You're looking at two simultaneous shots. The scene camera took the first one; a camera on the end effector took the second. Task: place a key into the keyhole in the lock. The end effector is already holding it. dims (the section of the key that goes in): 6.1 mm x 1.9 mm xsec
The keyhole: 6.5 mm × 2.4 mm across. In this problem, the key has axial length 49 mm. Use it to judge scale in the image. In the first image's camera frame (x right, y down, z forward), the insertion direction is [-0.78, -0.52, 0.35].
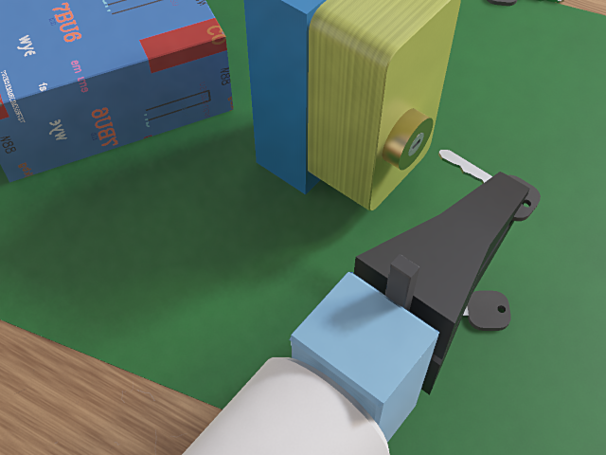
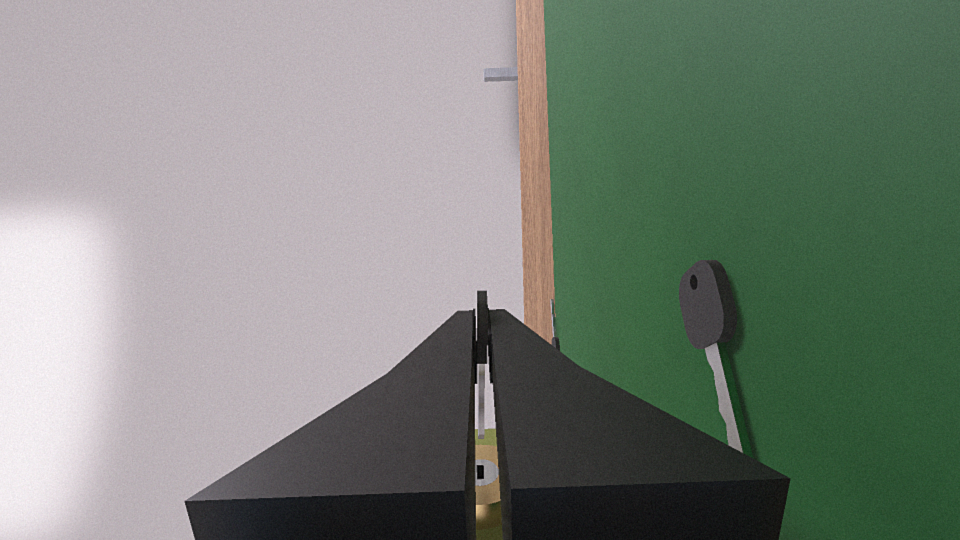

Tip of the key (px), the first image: (439, 152)
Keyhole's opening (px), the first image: (416, 144)
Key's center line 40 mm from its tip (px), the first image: (515, 198)
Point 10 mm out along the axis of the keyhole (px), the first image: (434, 155)
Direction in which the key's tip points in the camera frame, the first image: [-0.78, -0.54, 0.31]
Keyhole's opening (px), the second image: (480, 472)
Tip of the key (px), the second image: (481, 437)
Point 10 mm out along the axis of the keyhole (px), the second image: (479, 446)
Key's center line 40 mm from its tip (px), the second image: (482, 324)
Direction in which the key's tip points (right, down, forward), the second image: [-0.01, 0.96, 0.28]
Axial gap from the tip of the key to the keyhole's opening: 10.7 mm
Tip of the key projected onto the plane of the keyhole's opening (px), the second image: (482, 464)
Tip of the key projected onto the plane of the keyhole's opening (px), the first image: (420, 140)
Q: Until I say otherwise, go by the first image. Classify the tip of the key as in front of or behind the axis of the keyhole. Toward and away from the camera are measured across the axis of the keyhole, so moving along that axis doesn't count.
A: Behind
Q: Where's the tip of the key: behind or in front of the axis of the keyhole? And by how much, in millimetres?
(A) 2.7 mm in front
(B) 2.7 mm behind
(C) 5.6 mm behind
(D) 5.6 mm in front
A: B
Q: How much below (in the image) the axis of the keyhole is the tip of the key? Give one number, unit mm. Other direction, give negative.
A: -2.4
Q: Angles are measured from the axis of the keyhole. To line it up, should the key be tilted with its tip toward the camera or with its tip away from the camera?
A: Tilt it 2° with its tip away from the camera.
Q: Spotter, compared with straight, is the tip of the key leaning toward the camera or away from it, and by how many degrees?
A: Toward the camera, 2°
